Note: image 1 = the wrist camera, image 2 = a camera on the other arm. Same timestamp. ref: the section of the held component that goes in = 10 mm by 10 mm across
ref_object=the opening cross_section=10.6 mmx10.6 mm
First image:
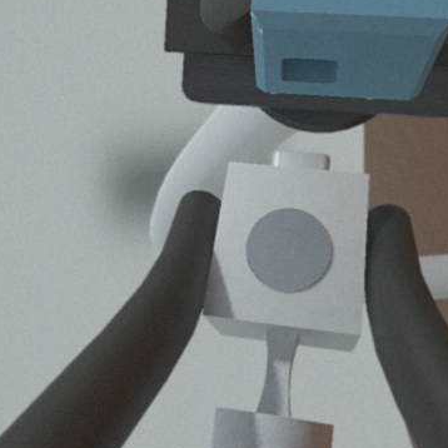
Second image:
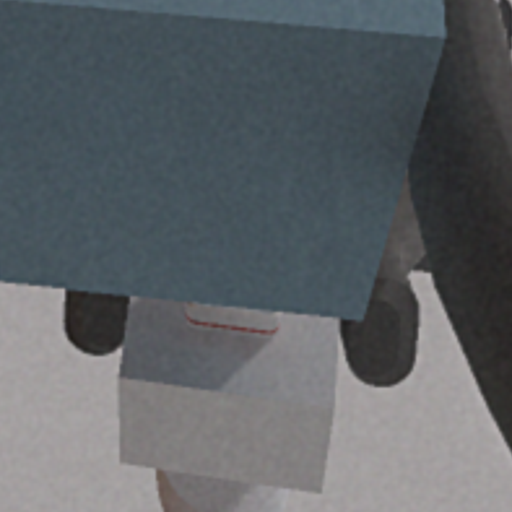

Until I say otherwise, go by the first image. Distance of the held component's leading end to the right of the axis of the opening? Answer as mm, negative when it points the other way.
0
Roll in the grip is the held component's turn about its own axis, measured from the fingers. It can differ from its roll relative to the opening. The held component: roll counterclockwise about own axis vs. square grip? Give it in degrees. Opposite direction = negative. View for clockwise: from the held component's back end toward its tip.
3
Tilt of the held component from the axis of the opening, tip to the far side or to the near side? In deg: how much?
3° to the far side
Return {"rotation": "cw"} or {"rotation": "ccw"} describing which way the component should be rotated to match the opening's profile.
{"rotation": "cw"}
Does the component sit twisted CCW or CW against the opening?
It sits twisted 3° CCW.
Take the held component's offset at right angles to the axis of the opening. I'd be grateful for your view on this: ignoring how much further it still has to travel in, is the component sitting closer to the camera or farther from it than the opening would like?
closer
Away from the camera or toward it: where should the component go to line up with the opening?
Away from it
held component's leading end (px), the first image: (302, 161)
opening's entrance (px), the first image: (309, 71)
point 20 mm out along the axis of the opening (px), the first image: (302, 172)
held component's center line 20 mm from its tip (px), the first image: (290, 270)
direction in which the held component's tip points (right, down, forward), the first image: [0.14, -0.94, 0.31]
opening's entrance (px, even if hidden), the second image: (246, 192)
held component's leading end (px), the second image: (237, 268)
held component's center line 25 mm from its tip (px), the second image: (231, 359)
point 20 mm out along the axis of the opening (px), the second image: (232, 290)
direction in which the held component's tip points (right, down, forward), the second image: [-0.07, -0.62, -0.78]
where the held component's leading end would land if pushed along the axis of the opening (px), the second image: (250, 175)
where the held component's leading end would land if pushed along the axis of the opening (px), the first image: (308, 67)
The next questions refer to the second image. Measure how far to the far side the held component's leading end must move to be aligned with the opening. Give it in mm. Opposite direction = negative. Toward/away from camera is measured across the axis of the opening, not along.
-2
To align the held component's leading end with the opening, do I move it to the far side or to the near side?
near side
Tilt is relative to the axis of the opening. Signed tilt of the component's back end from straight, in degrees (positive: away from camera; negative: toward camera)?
+3°
